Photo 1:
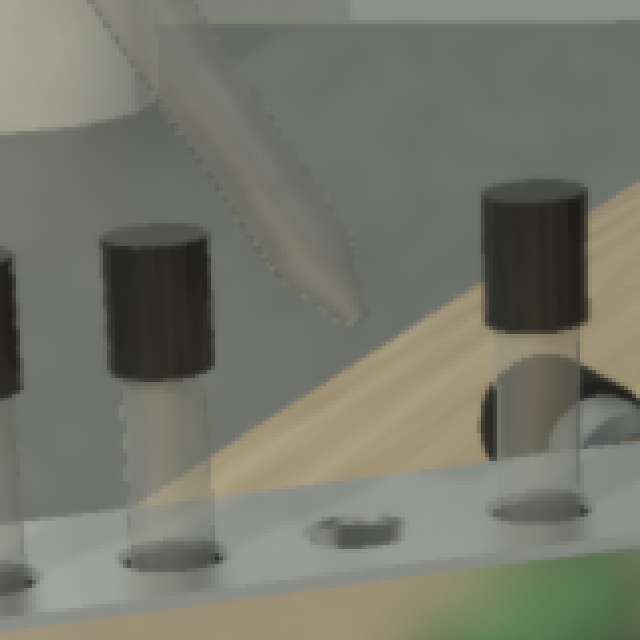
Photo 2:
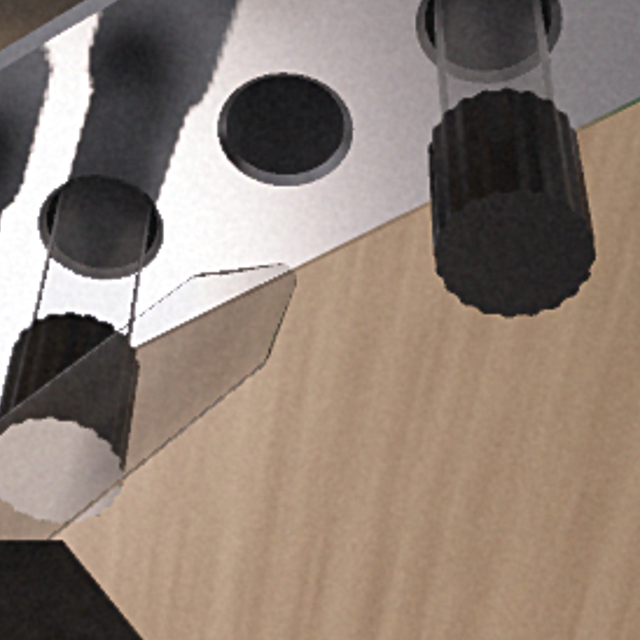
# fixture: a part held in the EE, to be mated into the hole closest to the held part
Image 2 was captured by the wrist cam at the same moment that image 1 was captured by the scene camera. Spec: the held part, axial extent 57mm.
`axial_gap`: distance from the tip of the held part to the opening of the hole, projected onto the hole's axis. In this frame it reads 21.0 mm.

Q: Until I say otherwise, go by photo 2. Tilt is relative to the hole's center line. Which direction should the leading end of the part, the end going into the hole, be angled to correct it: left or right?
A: left
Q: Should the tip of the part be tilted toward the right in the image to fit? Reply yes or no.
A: no
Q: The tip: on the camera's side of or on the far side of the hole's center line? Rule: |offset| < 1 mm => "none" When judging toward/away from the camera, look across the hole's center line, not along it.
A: none
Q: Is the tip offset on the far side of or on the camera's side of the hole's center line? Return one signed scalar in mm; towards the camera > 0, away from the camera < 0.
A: 0.4
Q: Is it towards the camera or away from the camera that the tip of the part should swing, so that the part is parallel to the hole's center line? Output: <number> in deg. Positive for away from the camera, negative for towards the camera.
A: 0.9
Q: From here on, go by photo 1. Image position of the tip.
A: (358, 321)
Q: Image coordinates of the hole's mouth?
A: (358, 530)
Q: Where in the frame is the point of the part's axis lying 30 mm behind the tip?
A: (182, 61)
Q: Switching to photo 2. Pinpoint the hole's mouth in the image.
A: (284, 130)
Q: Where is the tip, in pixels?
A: (285, 275)
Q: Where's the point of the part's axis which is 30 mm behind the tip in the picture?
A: (13, 487)
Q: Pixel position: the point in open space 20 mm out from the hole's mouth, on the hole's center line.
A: (276, 271)
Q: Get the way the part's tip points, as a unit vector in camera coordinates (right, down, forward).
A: [0.68, -0.43, 0.59]
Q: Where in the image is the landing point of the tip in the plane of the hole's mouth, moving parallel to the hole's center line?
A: (293, 126)
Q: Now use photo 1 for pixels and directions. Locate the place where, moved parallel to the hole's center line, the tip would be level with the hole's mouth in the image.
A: (366, 529)
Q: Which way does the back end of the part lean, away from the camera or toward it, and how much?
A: Away from the camera, 12.0 degrees.
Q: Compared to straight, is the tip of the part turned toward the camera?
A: Yes
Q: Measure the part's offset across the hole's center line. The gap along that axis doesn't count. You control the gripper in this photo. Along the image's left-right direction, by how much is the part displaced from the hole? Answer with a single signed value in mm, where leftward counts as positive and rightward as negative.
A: -0.8 mm
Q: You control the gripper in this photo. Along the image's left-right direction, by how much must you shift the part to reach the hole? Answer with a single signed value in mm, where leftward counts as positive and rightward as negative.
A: +0.8 mm
